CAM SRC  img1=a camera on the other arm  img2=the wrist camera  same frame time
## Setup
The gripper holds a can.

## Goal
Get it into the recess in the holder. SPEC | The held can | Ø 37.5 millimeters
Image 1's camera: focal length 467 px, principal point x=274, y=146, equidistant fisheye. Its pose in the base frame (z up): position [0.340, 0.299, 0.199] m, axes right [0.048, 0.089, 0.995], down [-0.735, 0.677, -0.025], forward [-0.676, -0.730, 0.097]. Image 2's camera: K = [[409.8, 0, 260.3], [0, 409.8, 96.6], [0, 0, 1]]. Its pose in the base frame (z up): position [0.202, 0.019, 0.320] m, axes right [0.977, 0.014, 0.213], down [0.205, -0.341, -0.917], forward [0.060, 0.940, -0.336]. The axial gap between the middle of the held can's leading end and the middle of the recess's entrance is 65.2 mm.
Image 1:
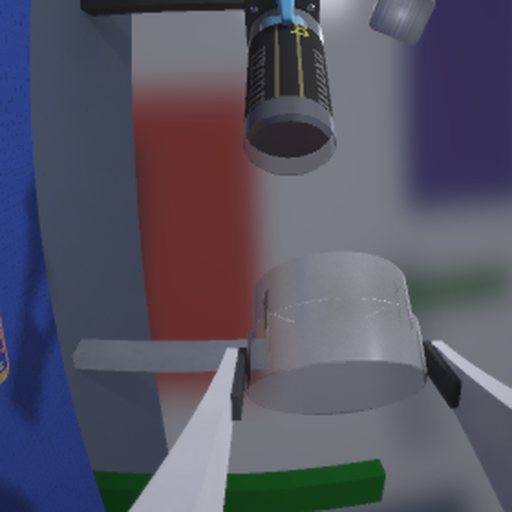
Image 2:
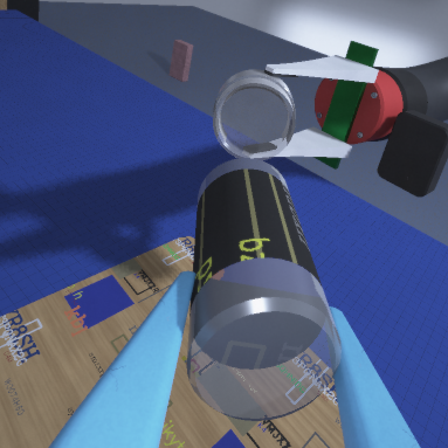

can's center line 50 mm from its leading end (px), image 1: x=287, y=69
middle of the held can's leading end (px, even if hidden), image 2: x=243, y=197
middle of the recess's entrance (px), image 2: x=254, y=123

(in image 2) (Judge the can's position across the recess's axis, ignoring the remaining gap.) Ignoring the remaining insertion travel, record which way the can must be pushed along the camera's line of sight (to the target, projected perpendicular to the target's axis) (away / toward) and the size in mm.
Toward, 10.5 mm

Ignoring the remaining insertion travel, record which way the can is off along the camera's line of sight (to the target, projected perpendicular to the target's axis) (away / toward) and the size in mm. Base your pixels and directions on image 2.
Away, 10.5 mm

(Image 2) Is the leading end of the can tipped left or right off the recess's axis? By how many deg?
left, 6°

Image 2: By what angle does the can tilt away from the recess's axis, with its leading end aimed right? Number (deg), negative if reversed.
-6
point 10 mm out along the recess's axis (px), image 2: x=253, y=129
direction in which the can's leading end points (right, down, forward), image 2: [-0.11, -0.29, 0.95]

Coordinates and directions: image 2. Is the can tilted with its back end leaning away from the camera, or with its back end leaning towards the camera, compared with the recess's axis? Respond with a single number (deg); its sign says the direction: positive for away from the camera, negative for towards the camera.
1
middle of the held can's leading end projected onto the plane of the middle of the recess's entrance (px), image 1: x=294, y=296
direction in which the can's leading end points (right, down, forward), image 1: [0.00, 0.75, -0.66]
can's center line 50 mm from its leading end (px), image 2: x=255, y=283
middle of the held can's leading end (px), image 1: x=289, y=150
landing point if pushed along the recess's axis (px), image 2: x=247, y=140
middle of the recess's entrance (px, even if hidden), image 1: x=330, y=293
